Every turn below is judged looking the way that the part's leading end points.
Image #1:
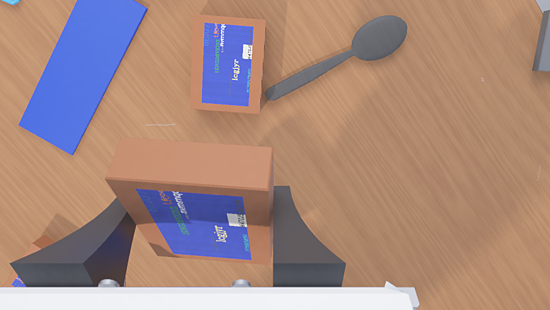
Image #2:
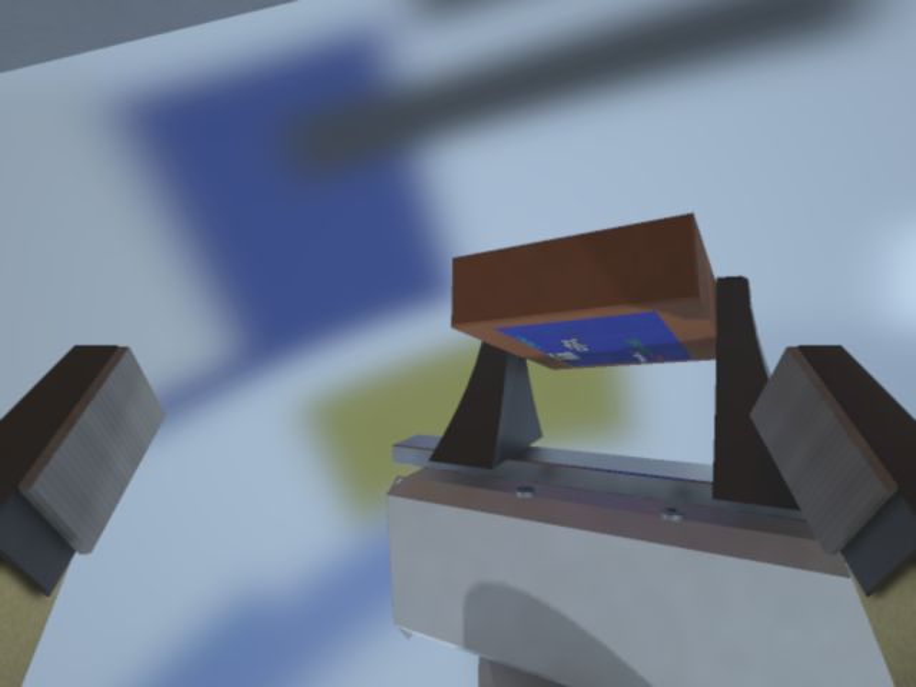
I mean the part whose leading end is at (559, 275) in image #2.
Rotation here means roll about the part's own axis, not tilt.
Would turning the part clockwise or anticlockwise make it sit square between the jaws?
anticlockwise

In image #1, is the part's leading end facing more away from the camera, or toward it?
away

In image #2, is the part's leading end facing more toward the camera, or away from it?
toward

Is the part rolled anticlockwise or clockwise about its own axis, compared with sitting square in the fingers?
clockwise
